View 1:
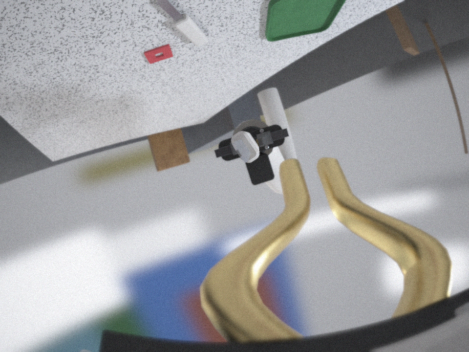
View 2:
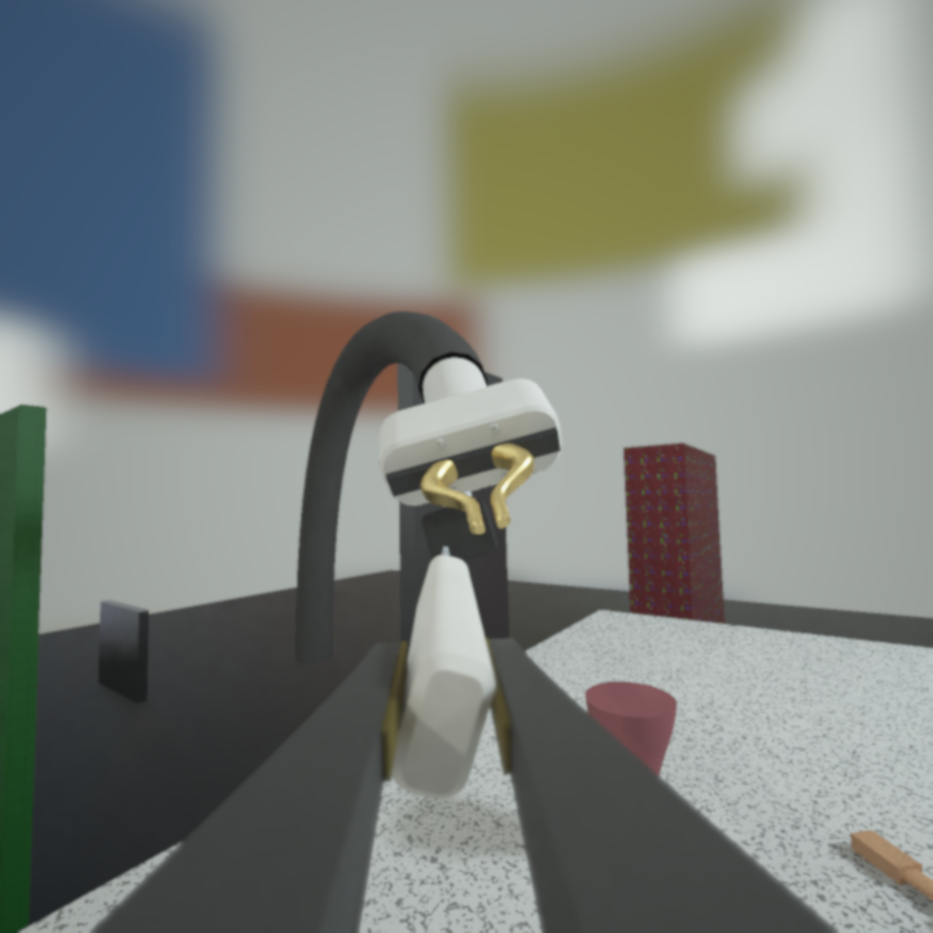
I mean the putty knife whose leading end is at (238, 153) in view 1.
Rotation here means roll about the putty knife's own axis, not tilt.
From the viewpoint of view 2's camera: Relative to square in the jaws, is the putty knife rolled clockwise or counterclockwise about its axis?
Clockwise
